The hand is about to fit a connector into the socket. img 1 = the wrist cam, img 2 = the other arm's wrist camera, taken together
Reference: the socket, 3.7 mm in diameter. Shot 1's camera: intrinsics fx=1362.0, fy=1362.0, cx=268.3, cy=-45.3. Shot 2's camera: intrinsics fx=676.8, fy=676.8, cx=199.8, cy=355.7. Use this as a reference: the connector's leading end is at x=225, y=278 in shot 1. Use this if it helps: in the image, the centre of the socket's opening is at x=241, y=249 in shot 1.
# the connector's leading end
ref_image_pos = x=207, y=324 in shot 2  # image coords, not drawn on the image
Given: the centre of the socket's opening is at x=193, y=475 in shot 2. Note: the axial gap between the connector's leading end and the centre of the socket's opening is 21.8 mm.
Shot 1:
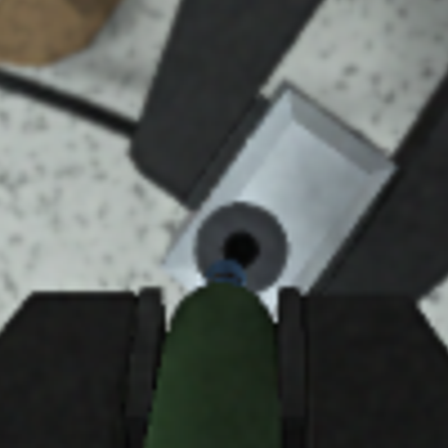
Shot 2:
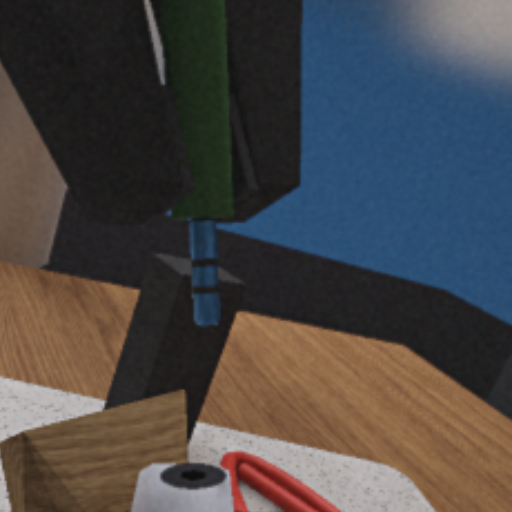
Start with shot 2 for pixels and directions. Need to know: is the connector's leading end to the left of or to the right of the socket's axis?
Right

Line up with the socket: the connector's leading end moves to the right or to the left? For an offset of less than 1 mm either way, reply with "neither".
Left

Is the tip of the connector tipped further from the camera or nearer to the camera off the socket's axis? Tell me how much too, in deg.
4° nearer

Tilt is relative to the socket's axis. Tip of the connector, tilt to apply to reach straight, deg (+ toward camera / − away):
-4°

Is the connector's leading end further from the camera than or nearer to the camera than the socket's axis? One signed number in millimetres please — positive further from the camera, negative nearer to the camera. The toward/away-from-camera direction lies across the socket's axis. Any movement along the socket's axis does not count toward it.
-0.8

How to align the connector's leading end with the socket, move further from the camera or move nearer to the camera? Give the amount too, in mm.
0.8 mm further
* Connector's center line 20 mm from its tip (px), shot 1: x=219, y=365
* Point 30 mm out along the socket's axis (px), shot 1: x=238, y=324
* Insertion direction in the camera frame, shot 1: [-0.01, 0.02, 1.00]
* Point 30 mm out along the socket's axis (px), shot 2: x=192, y=262
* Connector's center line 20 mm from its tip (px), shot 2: x=200, y=170
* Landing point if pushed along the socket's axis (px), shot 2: x=207, y=477
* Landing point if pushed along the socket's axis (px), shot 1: x=230, y=231
